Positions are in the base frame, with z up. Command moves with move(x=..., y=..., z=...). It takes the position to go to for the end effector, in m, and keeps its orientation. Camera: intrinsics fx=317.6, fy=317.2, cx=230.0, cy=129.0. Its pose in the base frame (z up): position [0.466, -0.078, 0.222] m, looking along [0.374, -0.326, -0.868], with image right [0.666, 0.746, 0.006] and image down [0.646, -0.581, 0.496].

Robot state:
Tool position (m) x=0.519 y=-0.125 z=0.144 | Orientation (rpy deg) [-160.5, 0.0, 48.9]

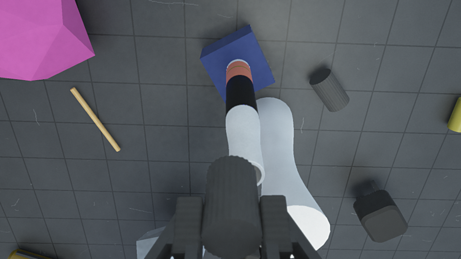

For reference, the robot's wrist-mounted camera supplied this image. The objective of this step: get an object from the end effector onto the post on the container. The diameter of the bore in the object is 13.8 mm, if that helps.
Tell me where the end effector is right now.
x=0.519 y=-0.125 z=0.144
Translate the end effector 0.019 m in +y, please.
move(x=0.519, y=-0.106, z=0.144)
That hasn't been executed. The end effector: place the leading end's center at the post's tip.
move(x=0.524, y=-0.121, z=0.143)
